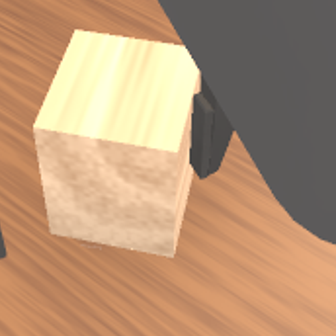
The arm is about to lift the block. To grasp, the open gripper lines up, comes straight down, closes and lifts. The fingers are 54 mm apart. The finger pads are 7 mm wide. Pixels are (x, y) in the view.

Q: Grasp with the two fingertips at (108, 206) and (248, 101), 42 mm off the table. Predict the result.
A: A finger catches its edge, and pushes it aside.
